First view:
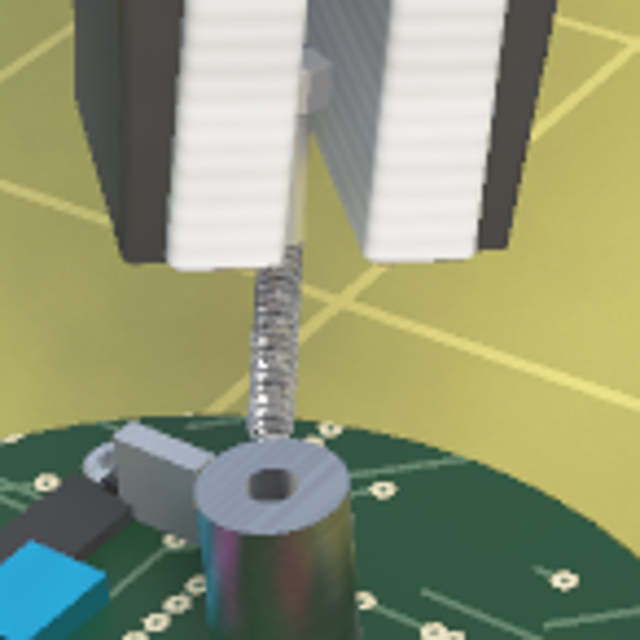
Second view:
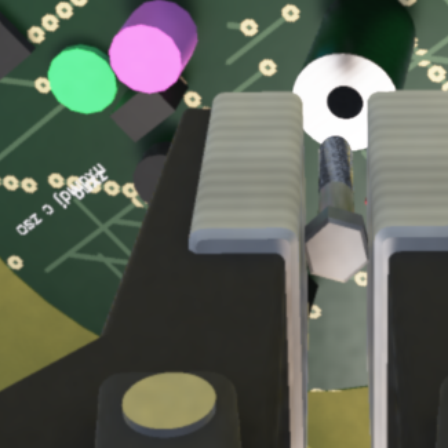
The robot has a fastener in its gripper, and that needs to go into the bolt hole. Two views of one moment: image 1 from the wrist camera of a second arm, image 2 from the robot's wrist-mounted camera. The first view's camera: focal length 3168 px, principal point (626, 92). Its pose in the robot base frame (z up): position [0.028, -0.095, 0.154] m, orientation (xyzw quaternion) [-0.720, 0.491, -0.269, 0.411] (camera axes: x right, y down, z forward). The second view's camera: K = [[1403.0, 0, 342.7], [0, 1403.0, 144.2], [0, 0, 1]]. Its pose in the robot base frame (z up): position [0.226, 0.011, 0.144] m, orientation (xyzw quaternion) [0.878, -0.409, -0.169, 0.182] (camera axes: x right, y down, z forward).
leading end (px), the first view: (270, 430)
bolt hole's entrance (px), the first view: (271, 485)
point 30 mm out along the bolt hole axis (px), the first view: (235, 90)
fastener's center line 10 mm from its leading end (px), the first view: (278, 285)
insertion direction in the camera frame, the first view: [0.02, 0.85, 0.52]
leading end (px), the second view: (335, 149)
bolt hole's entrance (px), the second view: (345, 102)
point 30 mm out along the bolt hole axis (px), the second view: (286, 274)
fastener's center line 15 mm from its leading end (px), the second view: (336, 205)
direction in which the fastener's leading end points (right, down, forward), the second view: [-0.01, -0.30, 0.95]
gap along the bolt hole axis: 5.9 mm
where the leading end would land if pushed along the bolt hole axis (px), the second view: (344, 121)
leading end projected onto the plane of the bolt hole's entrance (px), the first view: (277, 503)
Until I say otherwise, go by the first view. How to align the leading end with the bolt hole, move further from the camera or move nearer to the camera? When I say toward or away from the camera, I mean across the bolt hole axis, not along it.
further
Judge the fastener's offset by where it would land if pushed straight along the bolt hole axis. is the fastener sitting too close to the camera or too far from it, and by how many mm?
too close to the camera, 1.9 mm
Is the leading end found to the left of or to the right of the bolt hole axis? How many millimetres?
0.2 mm right
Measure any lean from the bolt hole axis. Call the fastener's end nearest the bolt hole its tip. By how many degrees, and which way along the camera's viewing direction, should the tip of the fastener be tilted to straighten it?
11° away from the camera
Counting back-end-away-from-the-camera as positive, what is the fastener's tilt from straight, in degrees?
11 degrees
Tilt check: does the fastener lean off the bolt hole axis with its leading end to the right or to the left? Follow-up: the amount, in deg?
8 deg left
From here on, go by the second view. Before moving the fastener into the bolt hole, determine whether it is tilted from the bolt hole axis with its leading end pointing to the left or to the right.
left
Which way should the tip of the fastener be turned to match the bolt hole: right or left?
Right
